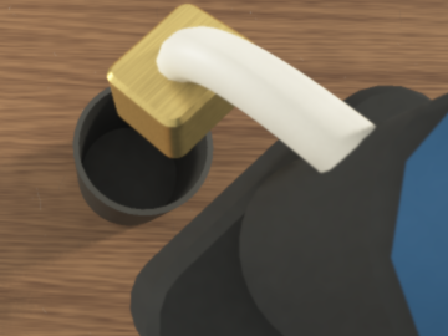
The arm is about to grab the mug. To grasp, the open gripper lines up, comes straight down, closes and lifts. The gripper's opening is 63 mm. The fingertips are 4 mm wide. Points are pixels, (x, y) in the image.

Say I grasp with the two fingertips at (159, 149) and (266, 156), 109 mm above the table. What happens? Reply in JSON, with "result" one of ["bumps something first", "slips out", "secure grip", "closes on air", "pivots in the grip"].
{"result": "closes on air"}
